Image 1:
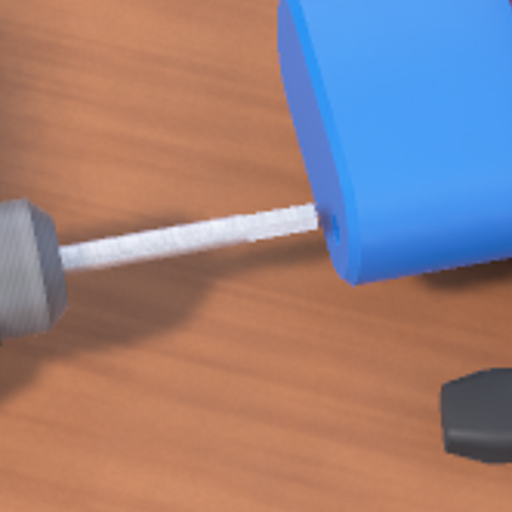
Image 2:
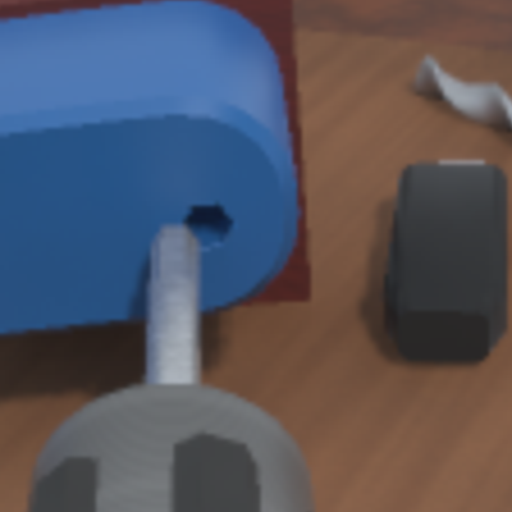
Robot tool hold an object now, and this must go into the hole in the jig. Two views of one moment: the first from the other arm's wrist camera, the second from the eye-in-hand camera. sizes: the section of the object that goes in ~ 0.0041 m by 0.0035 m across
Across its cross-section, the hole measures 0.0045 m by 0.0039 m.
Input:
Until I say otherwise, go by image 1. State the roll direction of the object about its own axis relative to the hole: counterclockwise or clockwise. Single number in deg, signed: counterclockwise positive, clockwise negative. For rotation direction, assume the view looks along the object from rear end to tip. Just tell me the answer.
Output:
-1.5
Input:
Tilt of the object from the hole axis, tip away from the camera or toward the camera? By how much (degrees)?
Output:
0.0°
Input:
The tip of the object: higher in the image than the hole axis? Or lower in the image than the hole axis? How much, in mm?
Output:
2 mm higher
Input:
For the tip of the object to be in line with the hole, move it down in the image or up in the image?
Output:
Down
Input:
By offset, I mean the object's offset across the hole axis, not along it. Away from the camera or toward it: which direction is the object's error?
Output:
Away from the camera.
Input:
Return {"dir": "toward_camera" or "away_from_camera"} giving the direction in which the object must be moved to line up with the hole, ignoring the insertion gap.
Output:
{"dir": "toward_camera"}
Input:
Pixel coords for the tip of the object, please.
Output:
(316, 216)
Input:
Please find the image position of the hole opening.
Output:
(335, 229)
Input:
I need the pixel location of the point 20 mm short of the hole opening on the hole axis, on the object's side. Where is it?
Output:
(192, 254)
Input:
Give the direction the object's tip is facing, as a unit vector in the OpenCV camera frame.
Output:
[0.98, -0.18, 0.07]
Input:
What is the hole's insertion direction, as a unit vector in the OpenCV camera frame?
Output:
[0.98, -0.18, 0.07]
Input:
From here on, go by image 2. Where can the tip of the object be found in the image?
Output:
(175, 243)
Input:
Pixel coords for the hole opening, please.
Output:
(207, 226)
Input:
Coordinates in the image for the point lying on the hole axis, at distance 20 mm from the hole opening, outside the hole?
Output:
(209, 338)
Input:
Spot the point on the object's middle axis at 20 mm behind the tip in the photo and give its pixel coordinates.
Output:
(172, 358)
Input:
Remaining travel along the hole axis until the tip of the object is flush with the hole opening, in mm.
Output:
2 mm
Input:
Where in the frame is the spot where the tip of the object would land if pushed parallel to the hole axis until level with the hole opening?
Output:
(175, 232)
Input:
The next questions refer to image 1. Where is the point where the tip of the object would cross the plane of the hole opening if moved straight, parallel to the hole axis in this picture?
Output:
(330, 213)
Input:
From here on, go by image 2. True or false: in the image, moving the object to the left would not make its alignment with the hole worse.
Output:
False
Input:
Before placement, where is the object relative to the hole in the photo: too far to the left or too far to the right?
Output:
It's too far to the left.
